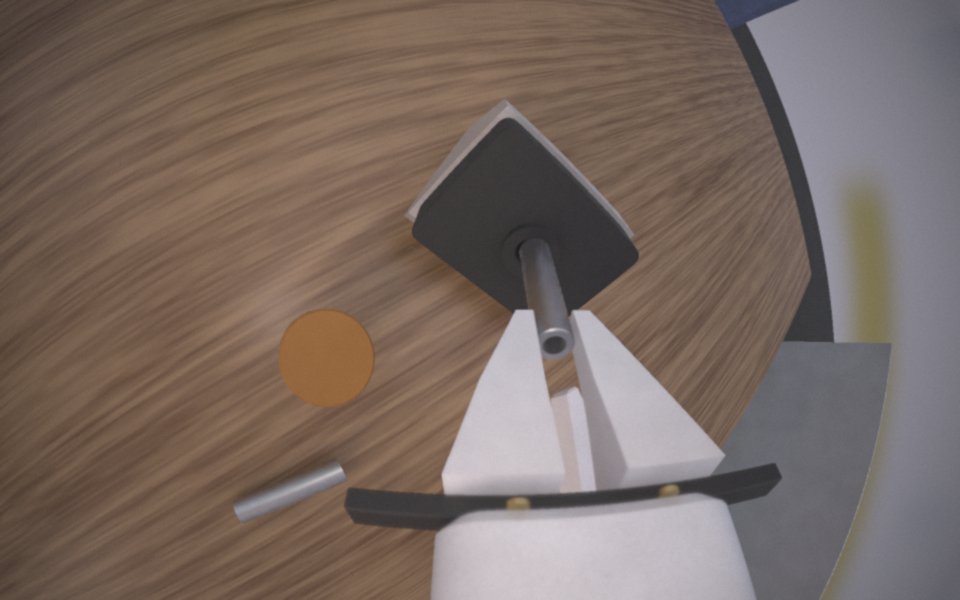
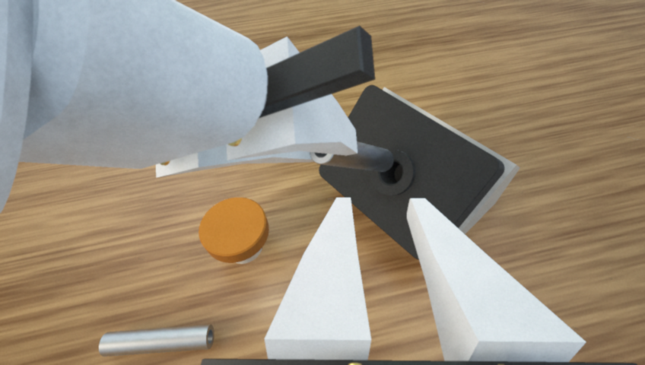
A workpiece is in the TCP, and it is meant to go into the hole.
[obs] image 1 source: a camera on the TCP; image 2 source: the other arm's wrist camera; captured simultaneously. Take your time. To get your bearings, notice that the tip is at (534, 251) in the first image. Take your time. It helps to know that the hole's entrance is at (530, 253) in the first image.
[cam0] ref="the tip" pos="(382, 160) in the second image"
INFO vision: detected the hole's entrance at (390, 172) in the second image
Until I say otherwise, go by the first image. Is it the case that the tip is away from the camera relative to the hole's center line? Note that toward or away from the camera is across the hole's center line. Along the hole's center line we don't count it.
no

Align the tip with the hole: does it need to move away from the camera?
yes
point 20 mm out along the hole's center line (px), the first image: (535, 274)
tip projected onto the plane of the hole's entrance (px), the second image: (389, 161)
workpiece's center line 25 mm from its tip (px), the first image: (540, 279)
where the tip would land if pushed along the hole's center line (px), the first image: (532, 241)
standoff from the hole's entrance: 10.5 mm
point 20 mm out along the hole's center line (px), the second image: (377, 170)
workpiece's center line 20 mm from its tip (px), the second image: (368, 157)

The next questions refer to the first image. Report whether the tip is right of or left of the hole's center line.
right
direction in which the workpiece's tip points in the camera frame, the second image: [0.58, 0.00, 0.82]
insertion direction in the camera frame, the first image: [0.01, -0.58, 0.81]
